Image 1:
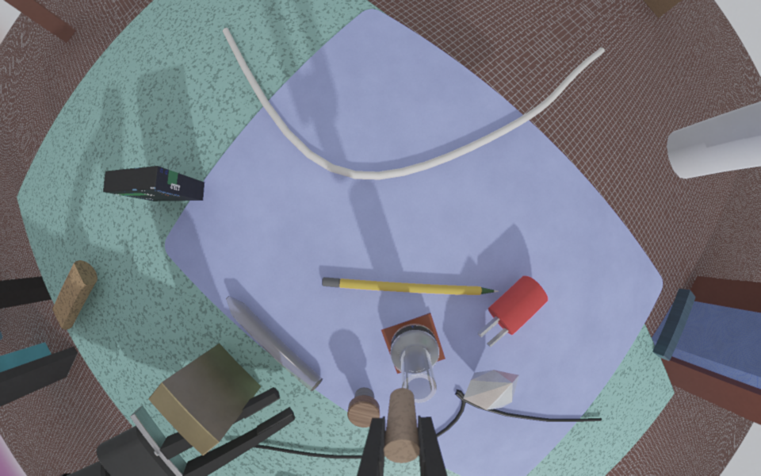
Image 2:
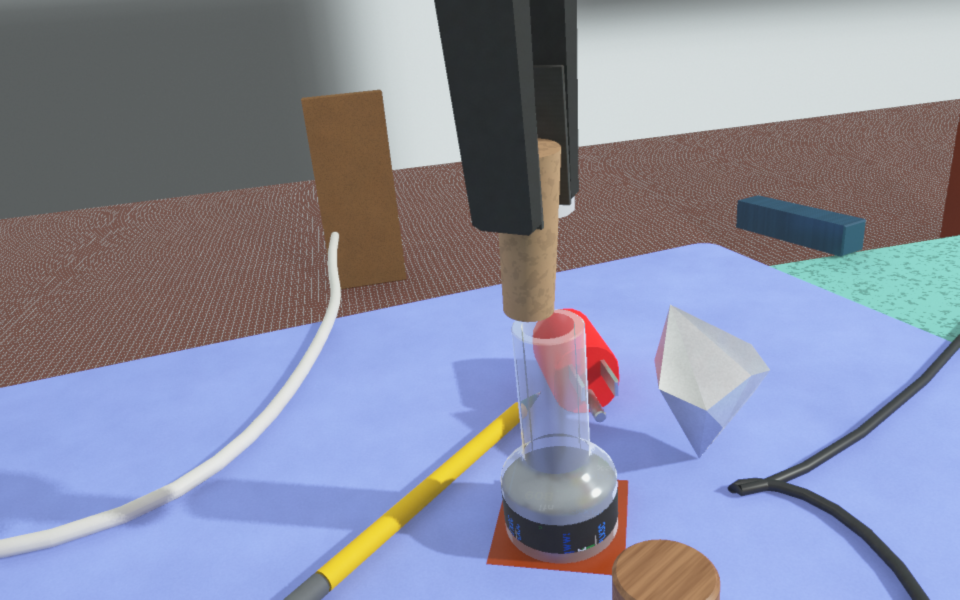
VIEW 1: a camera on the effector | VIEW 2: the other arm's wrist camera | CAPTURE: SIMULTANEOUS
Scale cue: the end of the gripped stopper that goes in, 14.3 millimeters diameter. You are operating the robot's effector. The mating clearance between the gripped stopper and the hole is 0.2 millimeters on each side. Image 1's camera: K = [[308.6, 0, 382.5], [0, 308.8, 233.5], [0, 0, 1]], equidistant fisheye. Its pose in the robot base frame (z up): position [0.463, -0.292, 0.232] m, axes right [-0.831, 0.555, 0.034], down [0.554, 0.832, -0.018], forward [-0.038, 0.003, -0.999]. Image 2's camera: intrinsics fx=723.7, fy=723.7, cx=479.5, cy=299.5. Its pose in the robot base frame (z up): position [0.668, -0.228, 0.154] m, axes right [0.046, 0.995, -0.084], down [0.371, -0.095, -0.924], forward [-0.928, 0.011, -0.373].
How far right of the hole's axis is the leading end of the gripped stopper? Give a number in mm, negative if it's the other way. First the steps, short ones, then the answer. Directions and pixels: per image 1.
Tip at (401, 397), hole at (419, 388)
Gap along the axis ≈ 10.1 mm
Pushed straight in, it lands at (401, 388)
Its miss has a component of 17.4 px left
Scale that way ≈ 1.77 px/mm
Offset = 17.4 / 1.77 = 9.8 mm
Answer: -9.8
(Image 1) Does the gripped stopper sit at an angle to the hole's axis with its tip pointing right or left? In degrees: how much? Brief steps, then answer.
Tip at (401, 397)
30 mm back along its center line: (401, 433)
If it were straight, that would be at (402, 429)
The difference has a component of 0.8 px left
At about 2.22 px/mm, that's 0.8 / 2.22 = 0.4 mm
Its tail end leans asin(0.4 / 30) = 1° that way, so its tip points right
Answer: right, 1°
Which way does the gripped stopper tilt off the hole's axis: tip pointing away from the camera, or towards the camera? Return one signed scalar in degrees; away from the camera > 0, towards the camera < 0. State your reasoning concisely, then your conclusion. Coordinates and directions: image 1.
Tip at (401, 397)
30 mm back along its center line: (401, 433)
If it were straight, that would be at (402, 429)
The difference has a component of 3.7 px away from the camera
At about 1.65 px/mm, that's 3.7 / 1.65 = 2.2 mm
Its tail end leans asin(2.2 / 30) = 4° that way, so its tip points towards the camera
Answer: -4
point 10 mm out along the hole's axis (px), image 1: (420, 397)
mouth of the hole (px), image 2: (547, 325)
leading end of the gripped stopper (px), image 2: (528, 309)
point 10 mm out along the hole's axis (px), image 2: (545, 292)
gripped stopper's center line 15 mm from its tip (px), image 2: (528, 256)
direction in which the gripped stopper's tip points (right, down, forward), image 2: [0.04, 0.87, 0.49]
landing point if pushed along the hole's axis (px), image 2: (531, 342)
